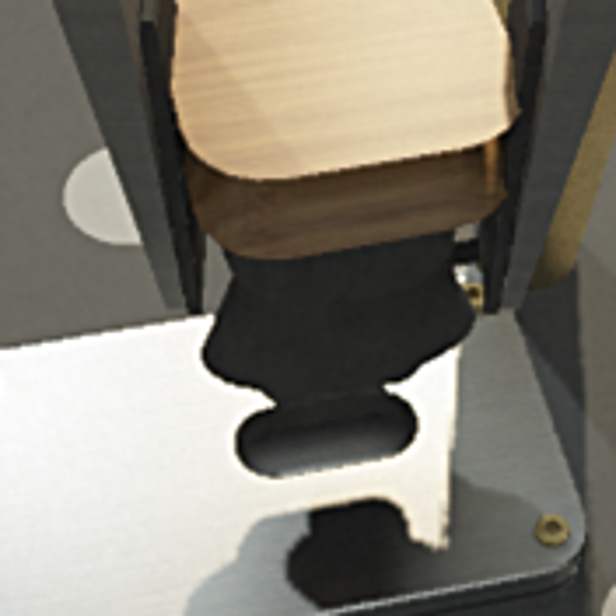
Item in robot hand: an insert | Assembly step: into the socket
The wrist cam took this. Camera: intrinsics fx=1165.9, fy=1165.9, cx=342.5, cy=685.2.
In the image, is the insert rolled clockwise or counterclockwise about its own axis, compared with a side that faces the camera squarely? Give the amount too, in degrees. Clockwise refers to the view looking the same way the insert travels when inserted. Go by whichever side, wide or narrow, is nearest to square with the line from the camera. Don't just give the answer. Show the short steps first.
Across its lower end, its midline runs from (255, 384) to (420, 353)
Square to the camera, that would run from (254, 369) to (423, 368)
So it's rolled about 13° counterclockwise
Answer: Counterclockwise, 13°
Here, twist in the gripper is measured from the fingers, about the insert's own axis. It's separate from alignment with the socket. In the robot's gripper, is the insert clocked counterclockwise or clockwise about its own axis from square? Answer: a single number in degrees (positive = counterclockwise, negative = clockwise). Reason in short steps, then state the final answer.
Across its lower end, its midline runs from (255, 384) to (420, 353)
Square in the fingers, that would run from (254, 368) to (423, 368)
So it's rolled about 13° counterclockwise
Answer: 13
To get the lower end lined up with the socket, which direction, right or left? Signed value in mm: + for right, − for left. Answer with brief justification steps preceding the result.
Lower end at (338, 368), socket at (326, 432)
Gap along the axis ≈ 12.5 mm
Pushed straight in, it lands at (339, 427)
Its miss has a component of 12.4 px right
Scale that way ≈ 7.17 px/mm
Offset = 12.4 / 7.17 = 1.7 mm
Answer: -1.7
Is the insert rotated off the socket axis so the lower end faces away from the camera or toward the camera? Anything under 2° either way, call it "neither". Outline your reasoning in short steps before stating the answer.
Lower end at (338, 368)
30 mm back along its center line: (337, 183)
If it were straight, that would be at (337, 183)
The difference has a component of 0.2 px toward the camera
At about 6.94 px/mm, that's 0.2 / 6.94 = 0.0 mm
Its tail end leans asin(0.0 / 30) = 0° that way
Answer: neither
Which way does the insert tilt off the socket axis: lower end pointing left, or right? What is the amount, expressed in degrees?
0°
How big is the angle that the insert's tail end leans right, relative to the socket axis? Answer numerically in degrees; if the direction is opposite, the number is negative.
0
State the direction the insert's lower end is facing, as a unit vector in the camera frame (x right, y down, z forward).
[0.00, 0.41, 0.91]
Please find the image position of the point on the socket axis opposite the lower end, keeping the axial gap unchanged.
(325, 374)
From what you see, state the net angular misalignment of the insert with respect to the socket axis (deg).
0°
